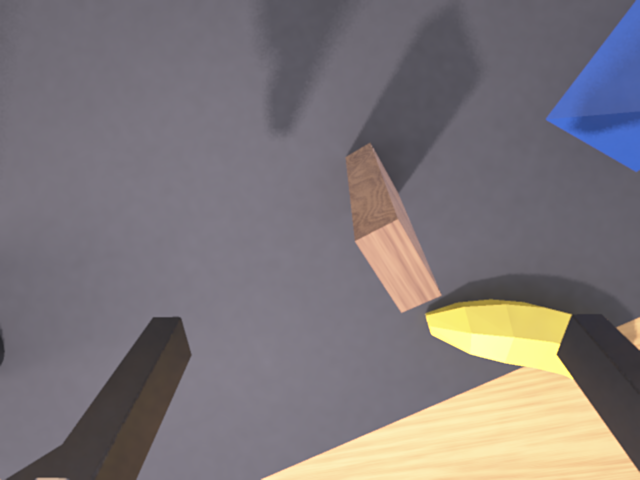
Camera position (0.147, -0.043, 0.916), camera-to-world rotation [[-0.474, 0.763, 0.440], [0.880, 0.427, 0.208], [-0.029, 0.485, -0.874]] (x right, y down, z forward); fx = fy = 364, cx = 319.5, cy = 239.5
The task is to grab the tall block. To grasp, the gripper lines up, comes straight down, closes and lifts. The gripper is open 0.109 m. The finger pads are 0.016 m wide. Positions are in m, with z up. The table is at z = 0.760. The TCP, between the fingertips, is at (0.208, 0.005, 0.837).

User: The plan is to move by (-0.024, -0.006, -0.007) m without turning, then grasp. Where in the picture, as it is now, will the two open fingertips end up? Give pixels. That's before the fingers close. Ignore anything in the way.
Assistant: (201, 258) and (600, 253)

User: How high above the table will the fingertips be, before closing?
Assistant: 0.070 m

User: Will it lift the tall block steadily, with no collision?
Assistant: Yes
